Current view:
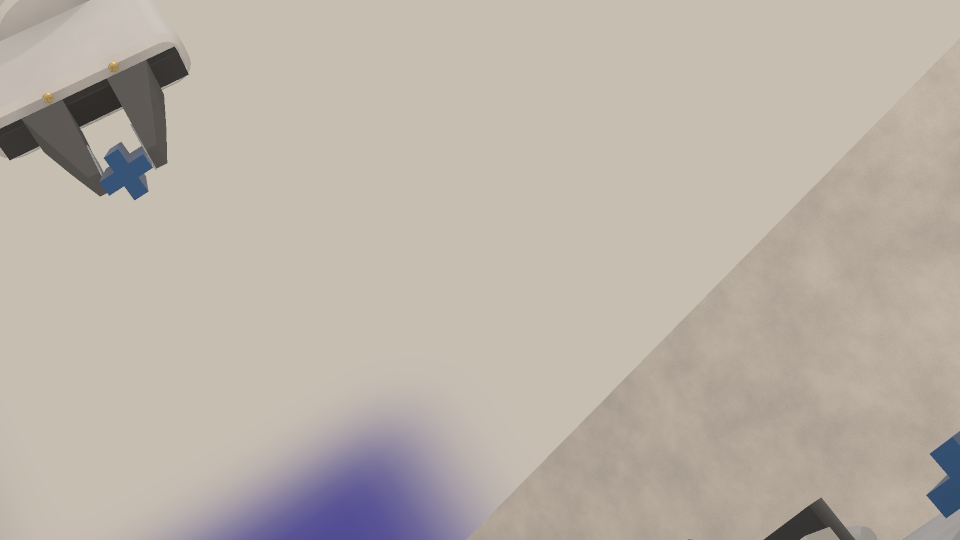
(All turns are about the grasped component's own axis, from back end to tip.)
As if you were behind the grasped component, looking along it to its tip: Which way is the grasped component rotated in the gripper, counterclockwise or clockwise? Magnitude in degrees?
clockwise, 6 deg
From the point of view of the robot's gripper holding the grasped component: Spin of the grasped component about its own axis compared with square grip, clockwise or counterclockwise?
clockwise
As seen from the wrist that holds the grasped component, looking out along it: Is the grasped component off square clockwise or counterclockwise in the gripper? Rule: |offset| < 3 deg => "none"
clockwise
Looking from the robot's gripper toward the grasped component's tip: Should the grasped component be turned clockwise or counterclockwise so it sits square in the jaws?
counterclockwise
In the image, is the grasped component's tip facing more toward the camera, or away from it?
toward
